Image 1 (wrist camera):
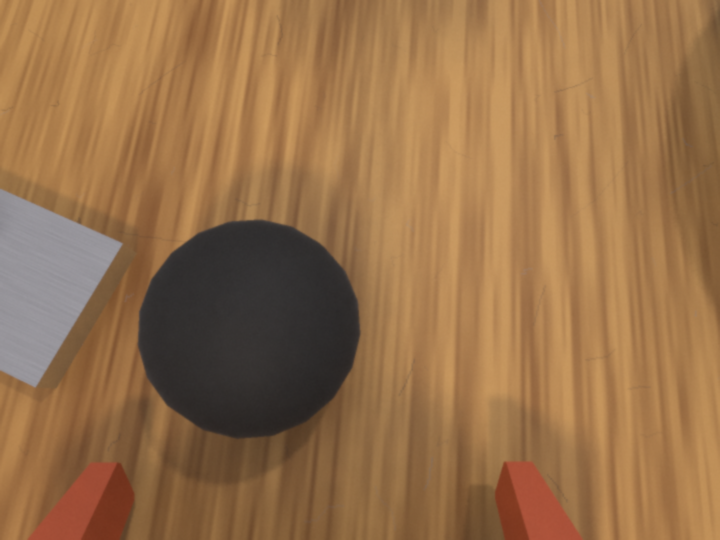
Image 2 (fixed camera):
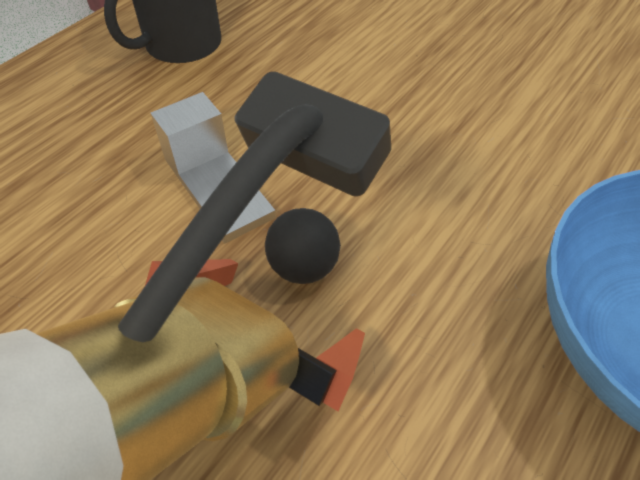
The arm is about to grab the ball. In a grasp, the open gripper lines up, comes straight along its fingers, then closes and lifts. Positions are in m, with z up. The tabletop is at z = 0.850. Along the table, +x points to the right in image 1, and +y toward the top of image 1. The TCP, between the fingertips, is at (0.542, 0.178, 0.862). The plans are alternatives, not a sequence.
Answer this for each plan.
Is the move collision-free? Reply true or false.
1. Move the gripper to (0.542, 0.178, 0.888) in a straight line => true
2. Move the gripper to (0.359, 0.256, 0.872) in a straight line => false
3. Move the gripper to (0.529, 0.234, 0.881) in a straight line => true
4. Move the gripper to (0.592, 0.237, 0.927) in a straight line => false
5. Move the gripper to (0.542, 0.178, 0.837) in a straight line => false
